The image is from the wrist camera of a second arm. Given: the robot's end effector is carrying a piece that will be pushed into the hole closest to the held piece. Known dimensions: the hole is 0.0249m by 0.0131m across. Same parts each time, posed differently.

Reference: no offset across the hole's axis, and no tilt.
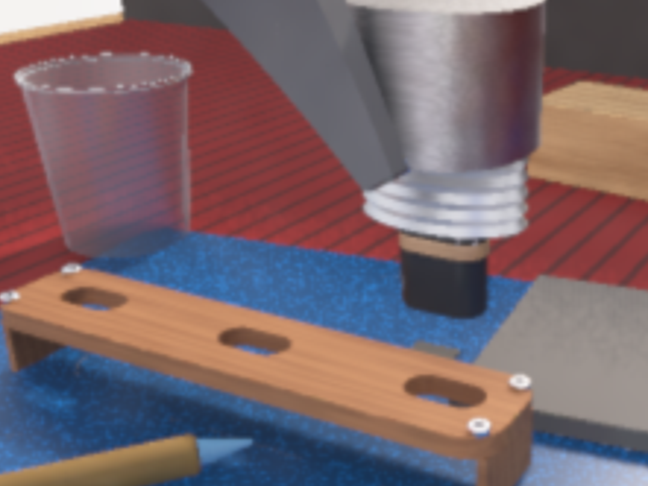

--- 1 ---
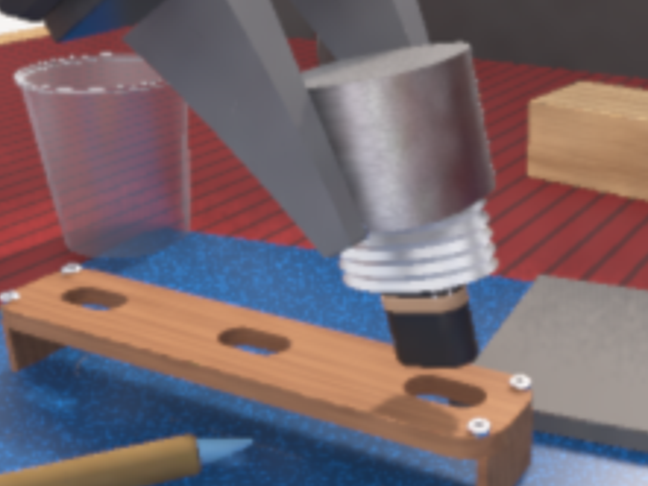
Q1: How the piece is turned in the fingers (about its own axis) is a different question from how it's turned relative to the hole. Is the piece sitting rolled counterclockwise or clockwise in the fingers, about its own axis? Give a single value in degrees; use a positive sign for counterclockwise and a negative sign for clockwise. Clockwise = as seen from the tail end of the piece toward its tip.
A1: 0.1
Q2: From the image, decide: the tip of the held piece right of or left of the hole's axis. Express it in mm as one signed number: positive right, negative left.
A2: -1.7
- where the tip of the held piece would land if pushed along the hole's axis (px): [438, 393]

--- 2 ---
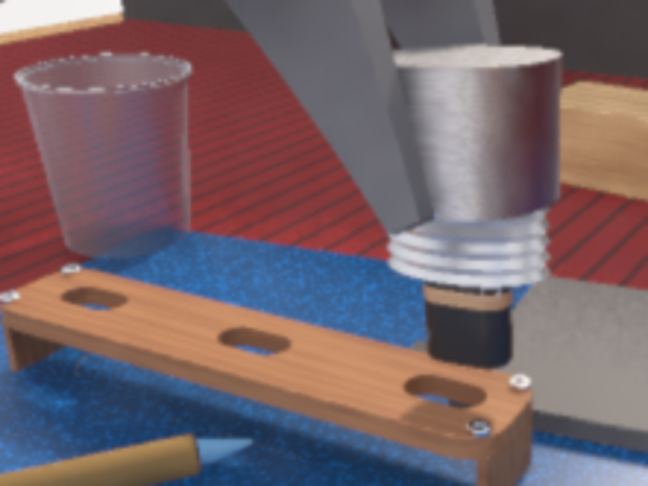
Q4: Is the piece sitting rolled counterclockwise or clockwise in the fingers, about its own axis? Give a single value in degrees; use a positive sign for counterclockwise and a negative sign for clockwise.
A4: -0.5
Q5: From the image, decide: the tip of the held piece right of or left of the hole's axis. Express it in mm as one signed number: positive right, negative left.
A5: 6.8
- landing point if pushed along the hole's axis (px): [469, 395]

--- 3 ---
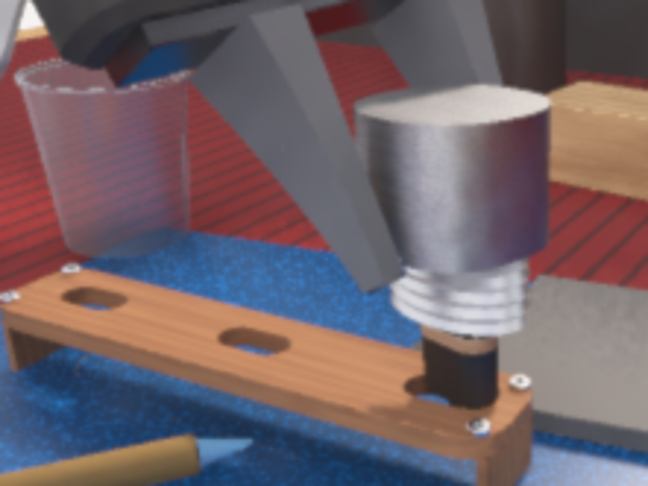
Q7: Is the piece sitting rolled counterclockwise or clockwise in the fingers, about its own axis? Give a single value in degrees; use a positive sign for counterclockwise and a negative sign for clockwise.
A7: -7.4
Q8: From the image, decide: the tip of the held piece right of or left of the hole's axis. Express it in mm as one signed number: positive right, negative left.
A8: 4.6
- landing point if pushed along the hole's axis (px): [461, 394]

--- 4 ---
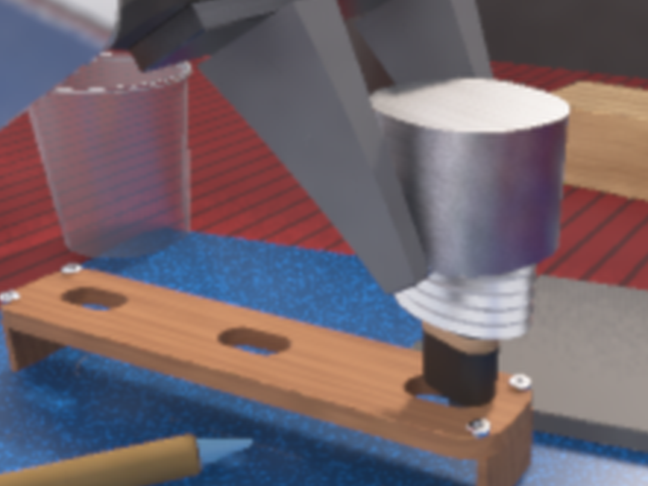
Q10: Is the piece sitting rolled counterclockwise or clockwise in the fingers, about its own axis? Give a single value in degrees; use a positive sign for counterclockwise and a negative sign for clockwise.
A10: -19.9
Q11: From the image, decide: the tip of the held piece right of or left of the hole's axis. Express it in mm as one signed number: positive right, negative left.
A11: 4.0
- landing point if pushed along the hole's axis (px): [458, 392]

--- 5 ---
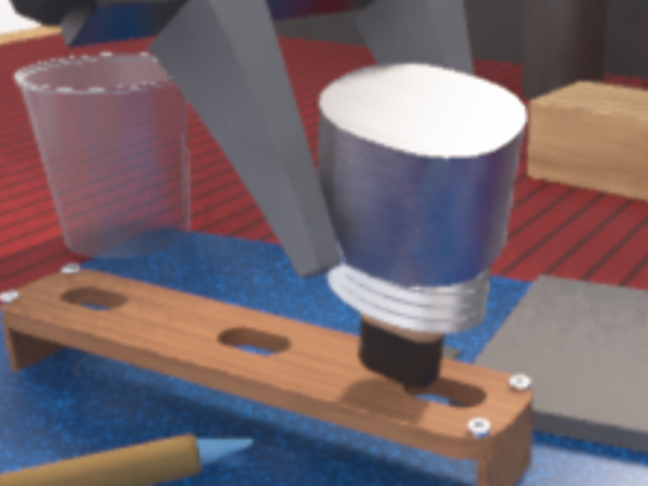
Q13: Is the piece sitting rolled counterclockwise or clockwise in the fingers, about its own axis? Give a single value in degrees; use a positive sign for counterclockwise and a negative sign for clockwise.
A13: 20.3
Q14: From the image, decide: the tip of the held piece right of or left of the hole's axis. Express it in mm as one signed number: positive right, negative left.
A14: -12.8
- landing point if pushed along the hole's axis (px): [398, 380]

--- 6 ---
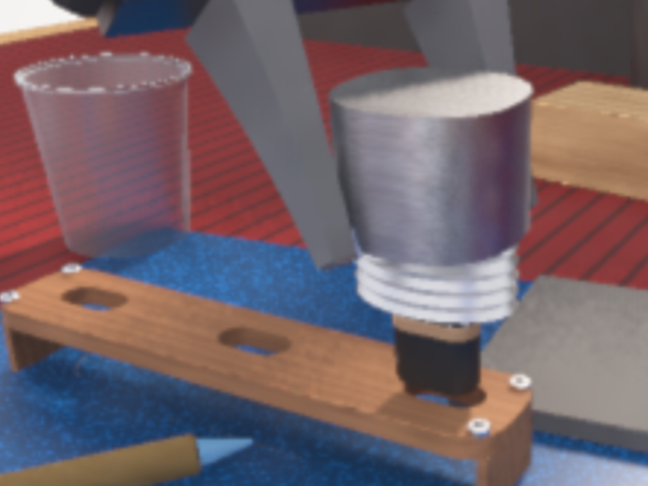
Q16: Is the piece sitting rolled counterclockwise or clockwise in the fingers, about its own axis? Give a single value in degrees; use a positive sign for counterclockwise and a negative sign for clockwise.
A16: 26.6
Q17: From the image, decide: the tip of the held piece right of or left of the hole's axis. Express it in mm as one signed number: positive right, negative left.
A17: -1.8
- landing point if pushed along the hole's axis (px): [438, 396]

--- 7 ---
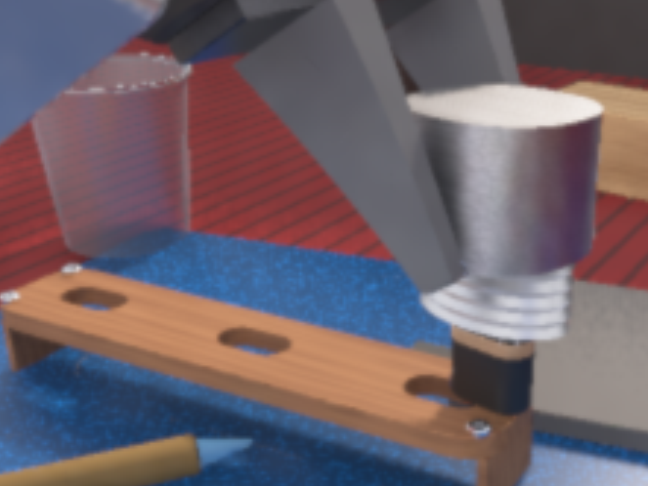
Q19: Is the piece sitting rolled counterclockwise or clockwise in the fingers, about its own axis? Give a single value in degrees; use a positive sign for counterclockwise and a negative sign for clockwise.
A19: -12.6
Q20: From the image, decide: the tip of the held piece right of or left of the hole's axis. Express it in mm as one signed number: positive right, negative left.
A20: 12.6
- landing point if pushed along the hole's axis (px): [490, 403]
